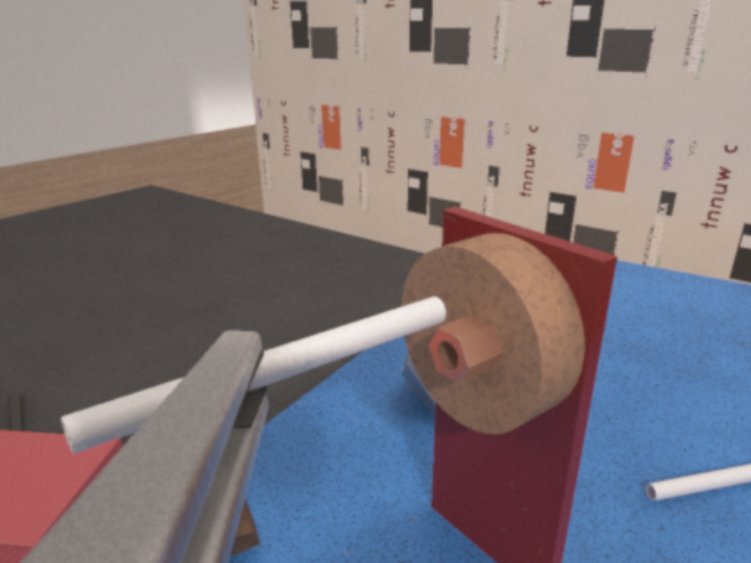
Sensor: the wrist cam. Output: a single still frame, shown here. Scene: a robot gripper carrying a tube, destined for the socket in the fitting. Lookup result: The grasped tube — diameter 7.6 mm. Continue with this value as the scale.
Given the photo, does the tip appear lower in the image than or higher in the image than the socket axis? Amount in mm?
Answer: 13.3 mm higher
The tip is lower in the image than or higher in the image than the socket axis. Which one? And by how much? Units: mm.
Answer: 13.3 mm higher
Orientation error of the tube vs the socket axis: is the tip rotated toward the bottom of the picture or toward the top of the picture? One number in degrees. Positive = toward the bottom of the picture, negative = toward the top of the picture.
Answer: 1
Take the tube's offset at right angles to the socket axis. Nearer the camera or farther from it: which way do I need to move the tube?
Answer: Farther from it.
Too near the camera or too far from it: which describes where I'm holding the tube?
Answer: Too near the camera.
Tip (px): (436, 309)
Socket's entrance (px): (447, 355)
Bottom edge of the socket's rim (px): (453, 370)
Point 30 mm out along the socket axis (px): (363, 391)
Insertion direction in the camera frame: [0.79, -0.28, 0.55]
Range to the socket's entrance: 17.4 cm
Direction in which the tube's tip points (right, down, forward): [0.79, -0.27, 0.55]
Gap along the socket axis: 1.2 mm
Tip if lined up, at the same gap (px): (444, 356)
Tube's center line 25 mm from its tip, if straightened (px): (365, 336)
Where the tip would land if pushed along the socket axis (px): (439, 308)
